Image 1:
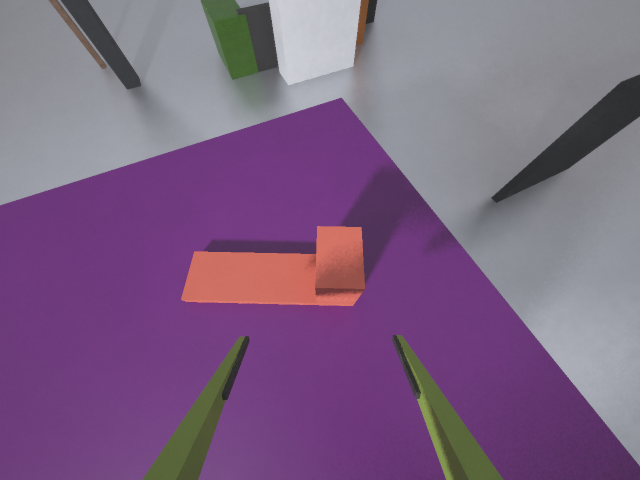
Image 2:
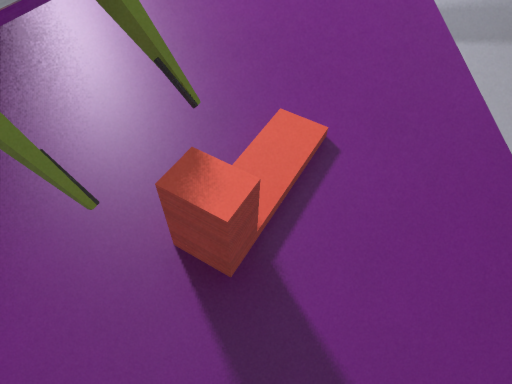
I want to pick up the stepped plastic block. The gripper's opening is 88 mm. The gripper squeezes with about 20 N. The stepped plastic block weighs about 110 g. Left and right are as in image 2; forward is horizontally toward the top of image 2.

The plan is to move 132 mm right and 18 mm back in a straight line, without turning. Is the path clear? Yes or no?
No
